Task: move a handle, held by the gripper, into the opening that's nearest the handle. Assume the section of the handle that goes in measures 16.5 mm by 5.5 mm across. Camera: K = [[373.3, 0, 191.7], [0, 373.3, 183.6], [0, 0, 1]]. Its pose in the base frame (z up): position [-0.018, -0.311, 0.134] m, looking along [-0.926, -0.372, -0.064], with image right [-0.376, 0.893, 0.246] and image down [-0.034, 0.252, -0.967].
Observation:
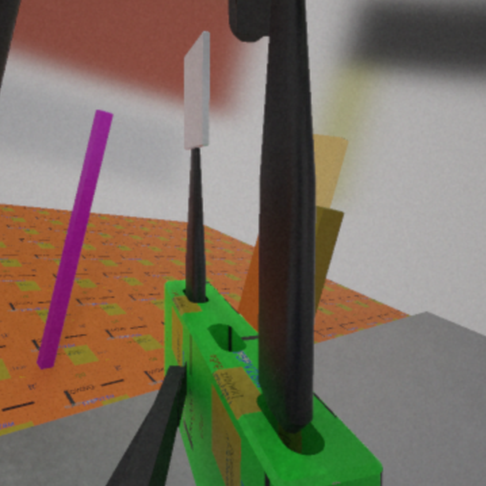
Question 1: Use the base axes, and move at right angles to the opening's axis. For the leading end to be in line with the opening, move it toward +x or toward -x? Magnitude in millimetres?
0.6 mm -x
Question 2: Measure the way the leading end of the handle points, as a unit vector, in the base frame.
[-0.07, 0.24, -0.97]
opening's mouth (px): [287, 419]
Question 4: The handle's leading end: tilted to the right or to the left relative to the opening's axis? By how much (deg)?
0.1° right
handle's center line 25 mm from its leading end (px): [284, 292]
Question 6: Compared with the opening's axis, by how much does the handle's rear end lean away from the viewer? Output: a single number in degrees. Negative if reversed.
-0.3
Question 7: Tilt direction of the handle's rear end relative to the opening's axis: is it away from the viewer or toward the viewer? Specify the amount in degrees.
0.3° toward
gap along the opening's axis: 0.8 mm
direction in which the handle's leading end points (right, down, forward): [0.00, 1.00, 0.04]
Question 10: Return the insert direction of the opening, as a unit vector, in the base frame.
[-0.07, 0.24, -0.97]
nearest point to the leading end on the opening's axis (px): [287, 415]
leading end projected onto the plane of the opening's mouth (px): [282, 420]
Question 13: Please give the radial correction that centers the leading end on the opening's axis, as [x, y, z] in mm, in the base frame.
[-0.6, 0.8, 0.2]
